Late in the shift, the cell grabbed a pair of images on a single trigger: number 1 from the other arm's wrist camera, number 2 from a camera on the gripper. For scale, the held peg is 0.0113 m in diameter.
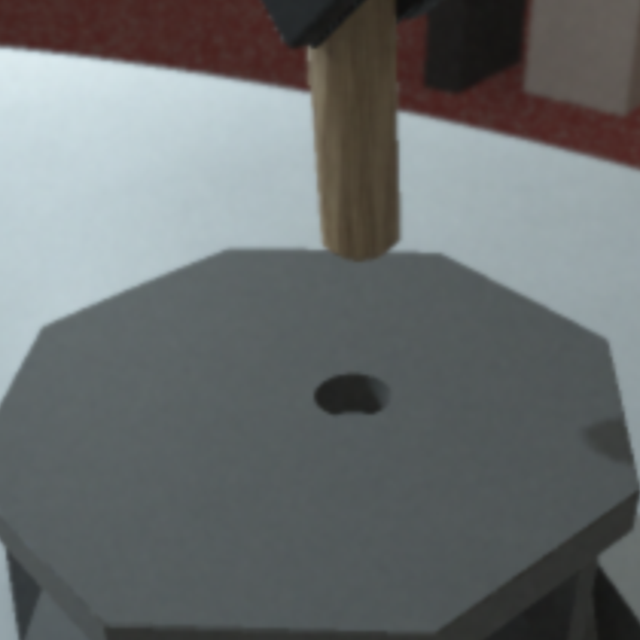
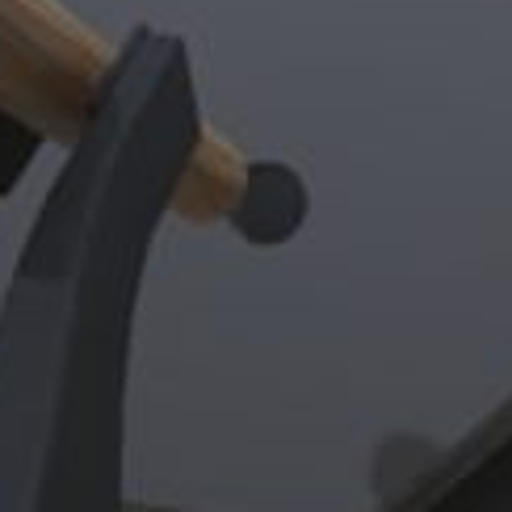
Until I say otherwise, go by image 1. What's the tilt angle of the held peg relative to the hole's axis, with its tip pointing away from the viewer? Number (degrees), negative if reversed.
1
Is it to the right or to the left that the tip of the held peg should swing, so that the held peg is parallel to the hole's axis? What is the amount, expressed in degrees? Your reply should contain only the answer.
left, 3°
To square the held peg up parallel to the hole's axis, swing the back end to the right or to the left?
right
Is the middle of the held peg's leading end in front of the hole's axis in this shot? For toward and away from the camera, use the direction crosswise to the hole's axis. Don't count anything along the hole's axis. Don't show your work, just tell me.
yes
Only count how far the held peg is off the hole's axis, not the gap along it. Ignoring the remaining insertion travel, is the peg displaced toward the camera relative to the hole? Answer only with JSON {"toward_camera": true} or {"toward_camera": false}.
{"toward_camera": true}
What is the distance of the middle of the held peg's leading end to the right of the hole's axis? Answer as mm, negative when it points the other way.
1.3
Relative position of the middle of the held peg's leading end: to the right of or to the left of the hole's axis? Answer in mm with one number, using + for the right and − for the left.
1.3
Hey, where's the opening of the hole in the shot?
(352, 395)
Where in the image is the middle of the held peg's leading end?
(361, 249)
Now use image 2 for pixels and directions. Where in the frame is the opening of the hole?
(265, 203)
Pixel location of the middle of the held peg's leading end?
(208, 183)
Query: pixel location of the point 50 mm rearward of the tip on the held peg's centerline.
(39, 64)
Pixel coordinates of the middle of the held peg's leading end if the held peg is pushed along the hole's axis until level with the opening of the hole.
(262, 217)
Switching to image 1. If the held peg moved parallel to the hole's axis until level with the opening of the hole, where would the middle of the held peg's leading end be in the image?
(361, 401)
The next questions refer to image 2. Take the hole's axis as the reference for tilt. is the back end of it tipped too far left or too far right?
left
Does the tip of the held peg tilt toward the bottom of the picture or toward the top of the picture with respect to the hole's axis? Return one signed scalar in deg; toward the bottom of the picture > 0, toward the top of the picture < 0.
2
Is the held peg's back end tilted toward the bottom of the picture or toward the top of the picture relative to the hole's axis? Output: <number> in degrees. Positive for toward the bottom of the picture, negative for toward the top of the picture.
-2
